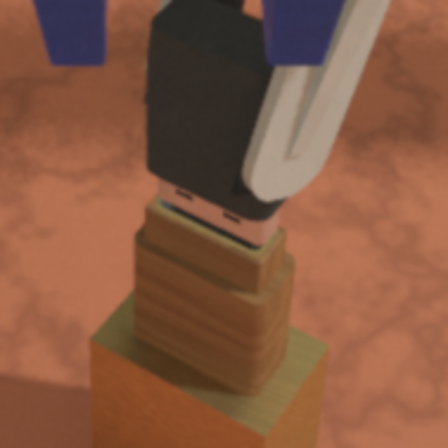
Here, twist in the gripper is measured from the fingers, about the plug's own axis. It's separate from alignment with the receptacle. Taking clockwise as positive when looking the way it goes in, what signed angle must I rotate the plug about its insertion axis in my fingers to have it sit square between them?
24.2°
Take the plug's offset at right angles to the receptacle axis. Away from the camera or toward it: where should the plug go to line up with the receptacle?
Away from it
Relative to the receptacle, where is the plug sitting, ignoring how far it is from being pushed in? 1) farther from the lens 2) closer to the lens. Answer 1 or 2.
2
